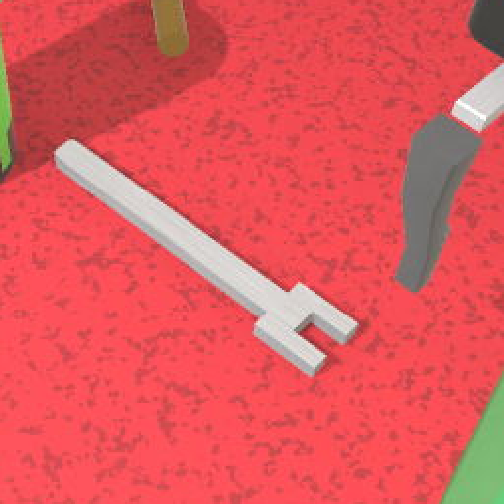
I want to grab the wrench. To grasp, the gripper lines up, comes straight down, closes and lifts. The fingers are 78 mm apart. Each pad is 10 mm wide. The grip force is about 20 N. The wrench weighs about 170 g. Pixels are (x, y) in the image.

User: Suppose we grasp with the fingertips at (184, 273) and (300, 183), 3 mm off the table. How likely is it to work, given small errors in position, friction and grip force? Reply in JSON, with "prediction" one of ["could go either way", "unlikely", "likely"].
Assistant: {"prediction": "likely"}
